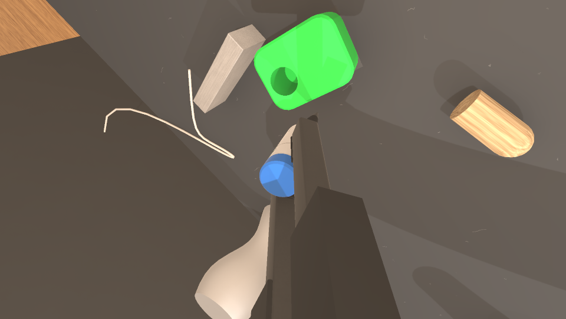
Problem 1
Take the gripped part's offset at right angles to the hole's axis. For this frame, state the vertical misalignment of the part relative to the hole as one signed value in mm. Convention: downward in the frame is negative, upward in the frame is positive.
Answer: -20 mm

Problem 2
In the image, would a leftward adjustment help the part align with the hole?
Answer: Yes
